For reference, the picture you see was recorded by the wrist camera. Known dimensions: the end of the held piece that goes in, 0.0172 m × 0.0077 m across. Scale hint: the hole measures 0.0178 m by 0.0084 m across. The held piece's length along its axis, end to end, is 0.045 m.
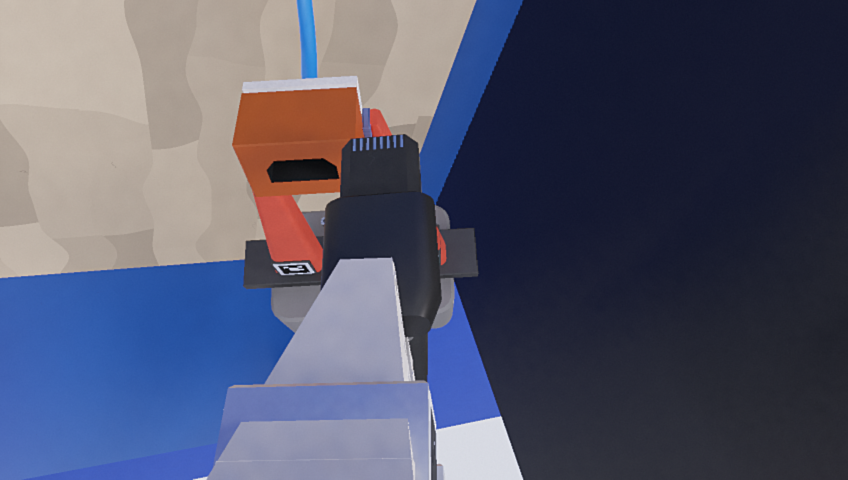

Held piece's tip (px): (380, 147)
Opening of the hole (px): (302, 170)
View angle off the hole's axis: 50 deg
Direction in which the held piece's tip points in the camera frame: [-0.05, -0.83, 0.56]
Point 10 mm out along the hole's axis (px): (299, 201)
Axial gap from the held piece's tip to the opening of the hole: 8 mm
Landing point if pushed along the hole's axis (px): (380, 122)
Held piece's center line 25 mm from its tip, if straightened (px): (380, 240)

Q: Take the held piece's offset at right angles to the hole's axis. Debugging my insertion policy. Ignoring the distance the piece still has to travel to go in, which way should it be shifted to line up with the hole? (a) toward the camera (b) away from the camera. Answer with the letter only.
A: b

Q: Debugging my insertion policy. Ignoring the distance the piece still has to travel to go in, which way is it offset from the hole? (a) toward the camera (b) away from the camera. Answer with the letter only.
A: a

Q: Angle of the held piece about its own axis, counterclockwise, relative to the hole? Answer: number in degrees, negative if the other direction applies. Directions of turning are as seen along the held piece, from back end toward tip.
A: 2

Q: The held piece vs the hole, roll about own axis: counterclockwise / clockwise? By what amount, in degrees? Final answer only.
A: Counterclockwise, 2 deg
